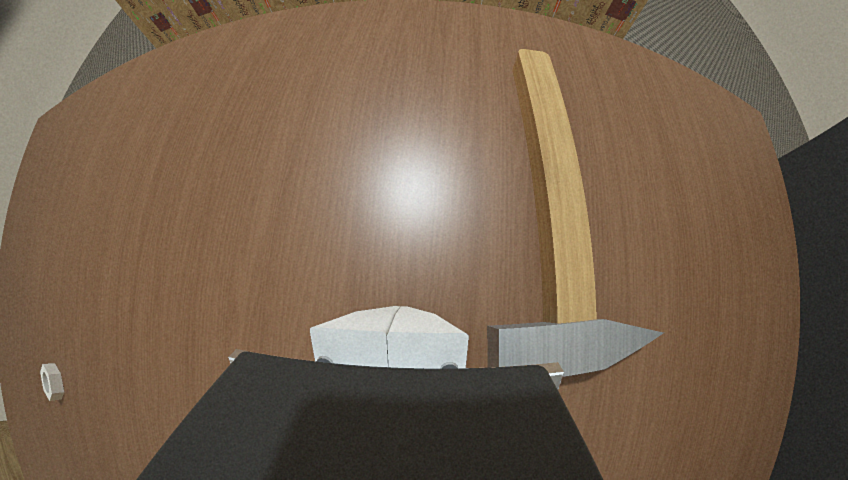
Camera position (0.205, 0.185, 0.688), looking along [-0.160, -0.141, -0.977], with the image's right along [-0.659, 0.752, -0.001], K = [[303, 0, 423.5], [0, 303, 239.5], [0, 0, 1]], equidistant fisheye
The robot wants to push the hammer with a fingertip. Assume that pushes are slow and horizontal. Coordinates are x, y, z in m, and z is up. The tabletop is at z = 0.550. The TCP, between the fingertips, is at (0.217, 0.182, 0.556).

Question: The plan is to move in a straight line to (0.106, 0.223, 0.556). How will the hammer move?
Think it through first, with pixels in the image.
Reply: The push goes from (400, 319) to (601, 201).
In the image, it goes mostly right.
The center of mass is at (566, 325). Projected to the push's height, it's at (561, 325).
The push's line passes above the center of mass.
Pushing right, above the center of mass, turns it clockwise.
Answer: It slides, and turns clockwise by about 55° (seen from above).
